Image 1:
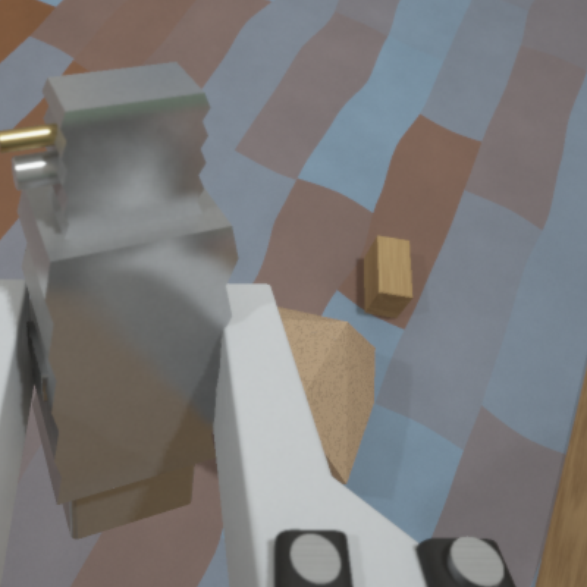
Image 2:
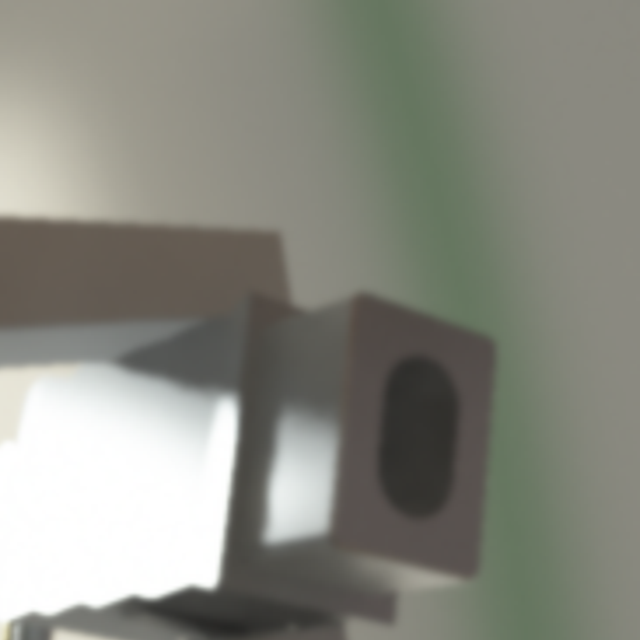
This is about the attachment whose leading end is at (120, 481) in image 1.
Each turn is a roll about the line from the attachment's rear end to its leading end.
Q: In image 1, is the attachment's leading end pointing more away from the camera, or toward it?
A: Away
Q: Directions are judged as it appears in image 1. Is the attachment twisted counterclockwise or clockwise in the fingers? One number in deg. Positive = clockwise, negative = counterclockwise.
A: -19
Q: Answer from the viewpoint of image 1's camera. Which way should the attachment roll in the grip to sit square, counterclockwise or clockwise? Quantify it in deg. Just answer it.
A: Clockwise, 19°
